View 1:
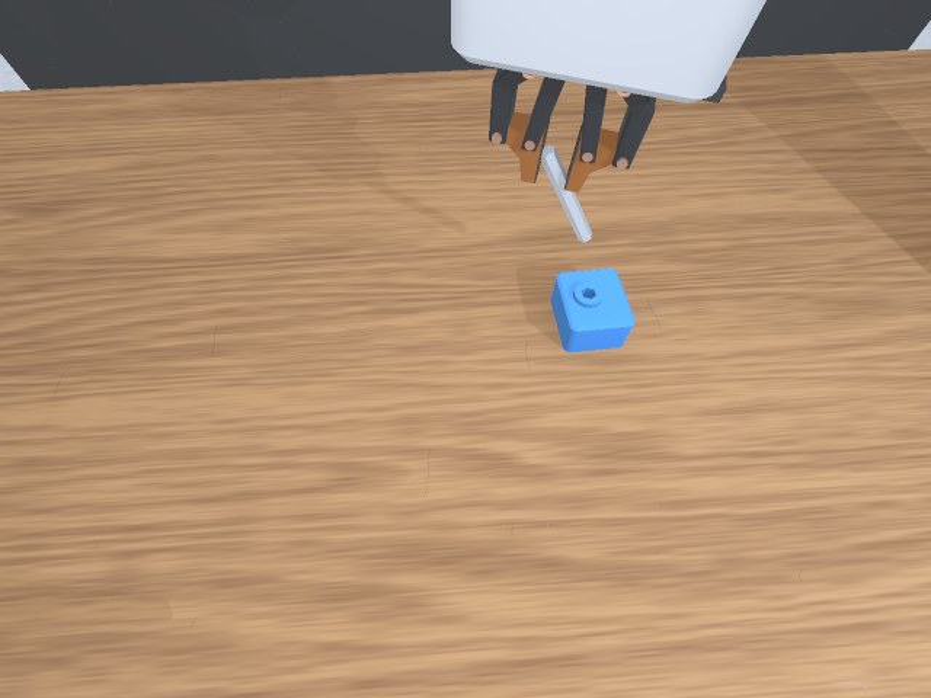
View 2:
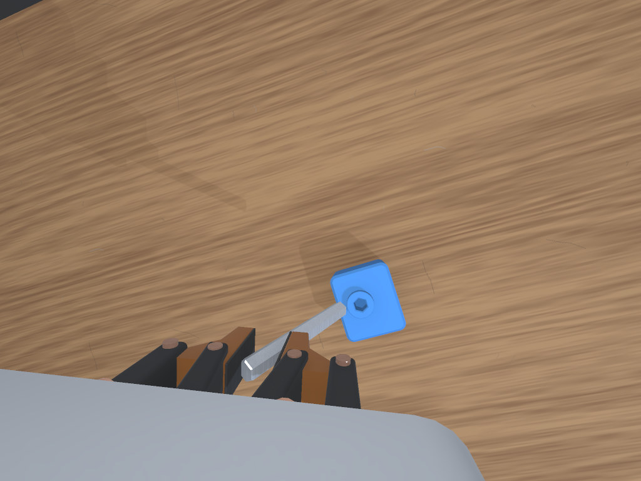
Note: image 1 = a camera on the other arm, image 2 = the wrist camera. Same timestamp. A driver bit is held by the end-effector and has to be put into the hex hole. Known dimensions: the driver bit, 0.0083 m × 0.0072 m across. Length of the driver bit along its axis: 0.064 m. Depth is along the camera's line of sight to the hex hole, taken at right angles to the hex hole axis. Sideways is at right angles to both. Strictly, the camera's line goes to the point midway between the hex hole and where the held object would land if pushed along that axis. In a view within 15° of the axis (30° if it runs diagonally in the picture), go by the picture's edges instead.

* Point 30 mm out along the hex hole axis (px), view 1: (600, 259)
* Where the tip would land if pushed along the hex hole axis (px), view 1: (572, 281)
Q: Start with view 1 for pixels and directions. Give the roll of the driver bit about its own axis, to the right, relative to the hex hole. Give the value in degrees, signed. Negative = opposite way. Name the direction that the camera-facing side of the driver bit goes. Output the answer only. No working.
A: -21
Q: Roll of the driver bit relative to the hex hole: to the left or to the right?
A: Left
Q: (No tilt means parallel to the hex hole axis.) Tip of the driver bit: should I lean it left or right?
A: Left.
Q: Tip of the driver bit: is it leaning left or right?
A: Right.
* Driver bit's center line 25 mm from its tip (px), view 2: (312, 327)
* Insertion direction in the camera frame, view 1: [0.01, 0.52, 0.85]
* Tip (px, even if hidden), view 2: (340, 308)
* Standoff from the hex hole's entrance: 38 mm
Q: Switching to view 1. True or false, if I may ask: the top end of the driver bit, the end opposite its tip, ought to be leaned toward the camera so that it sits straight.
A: False
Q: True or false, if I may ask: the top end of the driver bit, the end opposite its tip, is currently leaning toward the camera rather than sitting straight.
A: True
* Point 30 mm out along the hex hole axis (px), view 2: (360, 318)
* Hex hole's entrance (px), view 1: (589, 292)
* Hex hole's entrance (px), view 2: (360, 305)
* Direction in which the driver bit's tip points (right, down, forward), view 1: [0.48, 0.43, 0.76]
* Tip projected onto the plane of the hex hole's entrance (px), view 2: (344, 293)
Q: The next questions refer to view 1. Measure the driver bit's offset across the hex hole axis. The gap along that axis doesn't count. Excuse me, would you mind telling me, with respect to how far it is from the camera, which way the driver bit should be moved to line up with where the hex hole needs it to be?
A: Nearer the camera
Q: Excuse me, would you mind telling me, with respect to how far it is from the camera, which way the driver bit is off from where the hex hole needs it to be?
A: Too far from the camera
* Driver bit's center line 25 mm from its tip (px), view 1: (572, 207)
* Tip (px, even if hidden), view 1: (585, 237)
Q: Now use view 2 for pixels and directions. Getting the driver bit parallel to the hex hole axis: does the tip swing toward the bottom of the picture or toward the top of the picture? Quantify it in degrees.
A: 7 degrees down
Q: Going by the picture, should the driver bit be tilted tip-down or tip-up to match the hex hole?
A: tip-down
